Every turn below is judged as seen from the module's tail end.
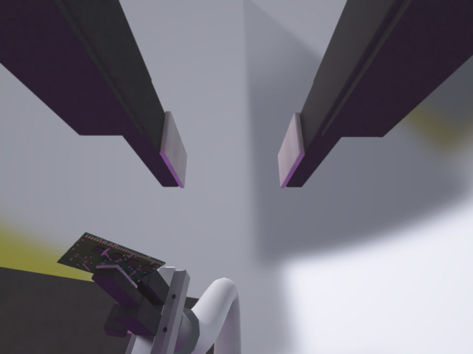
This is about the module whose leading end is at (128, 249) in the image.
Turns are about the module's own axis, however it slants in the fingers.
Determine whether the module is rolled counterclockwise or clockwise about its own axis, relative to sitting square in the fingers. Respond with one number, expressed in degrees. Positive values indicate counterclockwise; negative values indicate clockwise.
-5.4
